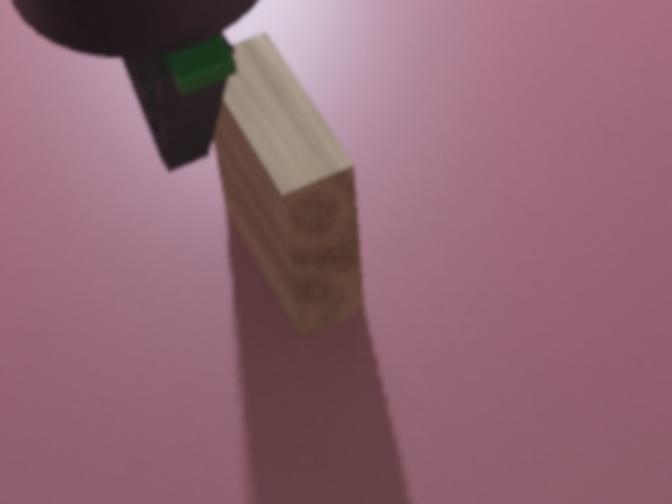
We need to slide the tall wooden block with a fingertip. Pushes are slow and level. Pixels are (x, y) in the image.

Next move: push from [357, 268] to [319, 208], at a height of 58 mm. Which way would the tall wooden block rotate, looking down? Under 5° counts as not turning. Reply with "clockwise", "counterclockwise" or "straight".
straight
